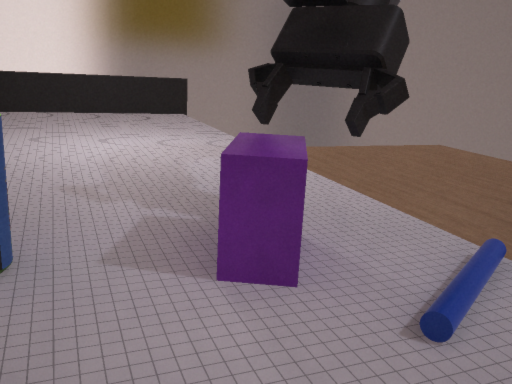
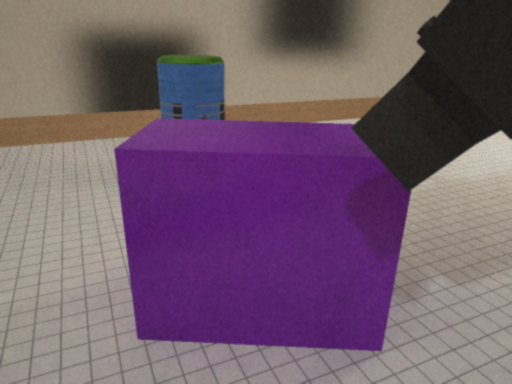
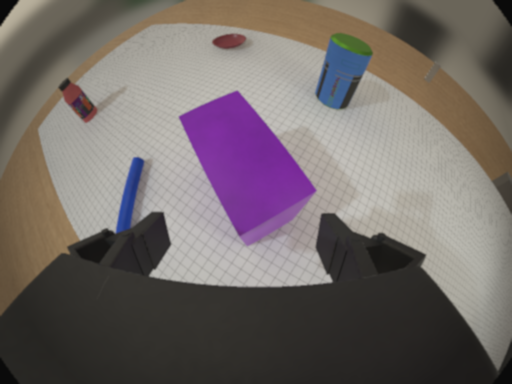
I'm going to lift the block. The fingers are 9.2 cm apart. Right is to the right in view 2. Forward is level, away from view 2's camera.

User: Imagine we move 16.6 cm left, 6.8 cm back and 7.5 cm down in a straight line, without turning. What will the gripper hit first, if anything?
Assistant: The block
